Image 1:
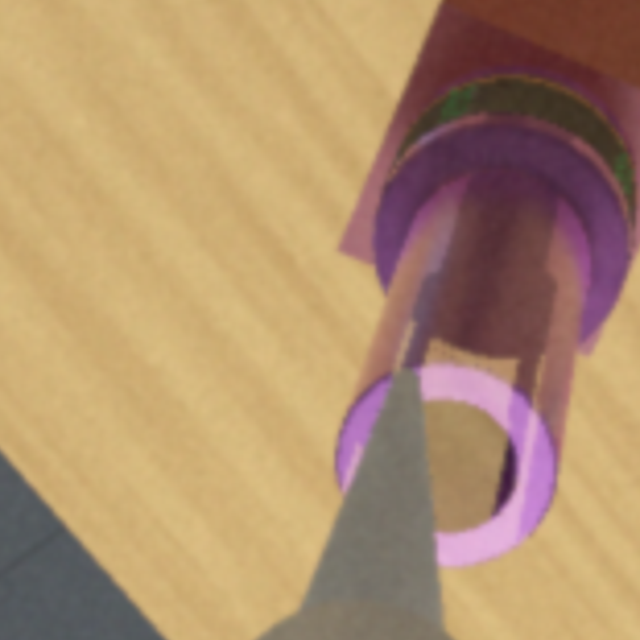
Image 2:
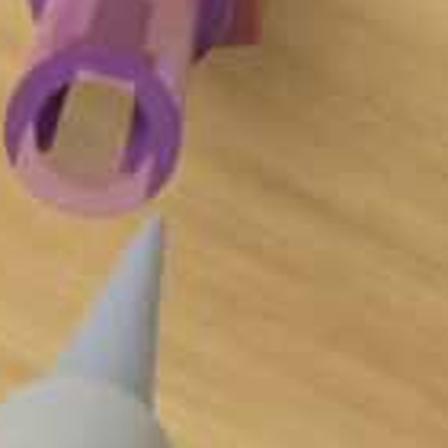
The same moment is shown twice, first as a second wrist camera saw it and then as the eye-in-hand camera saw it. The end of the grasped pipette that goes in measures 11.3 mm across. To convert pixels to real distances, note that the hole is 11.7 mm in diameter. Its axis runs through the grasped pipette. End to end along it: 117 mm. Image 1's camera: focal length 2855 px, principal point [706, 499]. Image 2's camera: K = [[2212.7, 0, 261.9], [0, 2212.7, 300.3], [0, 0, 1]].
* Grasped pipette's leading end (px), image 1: [406, 381]
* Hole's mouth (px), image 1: [446, 466]
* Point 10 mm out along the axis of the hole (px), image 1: [434, 515]
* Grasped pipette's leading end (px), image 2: [154, 225]
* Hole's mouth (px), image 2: [91, 135]
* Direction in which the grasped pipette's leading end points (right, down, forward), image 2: [0.07, -0.38, 0.92]
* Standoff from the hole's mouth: 6 mm
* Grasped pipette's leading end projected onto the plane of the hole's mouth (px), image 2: [157, 203]
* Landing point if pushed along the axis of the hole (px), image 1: [414, 354]

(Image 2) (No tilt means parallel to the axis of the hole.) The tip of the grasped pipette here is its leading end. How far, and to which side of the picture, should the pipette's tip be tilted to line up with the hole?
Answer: 3° to the left

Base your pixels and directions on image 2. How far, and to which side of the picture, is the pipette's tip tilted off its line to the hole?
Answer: 3° to the right

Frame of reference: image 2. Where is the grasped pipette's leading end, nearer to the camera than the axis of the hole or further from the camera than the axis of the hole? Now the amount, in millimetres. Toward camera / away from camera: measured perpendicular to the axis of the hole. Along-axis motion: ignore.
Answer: Further, 6 mm

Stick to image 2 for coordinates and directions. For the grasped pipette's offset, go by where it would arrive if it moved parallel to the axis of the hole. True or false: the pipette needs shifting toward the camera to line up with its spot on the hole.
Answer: True

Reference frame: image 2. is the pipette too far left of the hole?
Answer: no

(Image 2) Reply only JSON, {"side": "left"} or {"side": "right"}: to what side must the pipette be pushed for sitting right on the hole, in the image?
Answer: {"side": "left"}

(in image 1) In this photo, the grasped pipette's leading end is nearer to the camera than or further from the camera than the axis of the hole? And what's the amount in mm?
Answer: Nearer, 9 mm

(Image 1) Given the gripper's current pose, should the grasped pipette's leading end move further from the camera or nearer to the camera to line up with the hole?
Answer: Further

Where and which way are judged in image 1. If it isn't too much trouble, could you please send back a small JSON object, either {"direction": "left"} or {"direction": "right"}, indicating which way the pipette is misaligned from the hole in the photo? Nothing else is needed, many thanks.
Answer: {"direction": "left"}

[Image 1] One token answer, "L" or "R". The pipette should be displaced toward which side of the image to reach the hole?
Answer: R
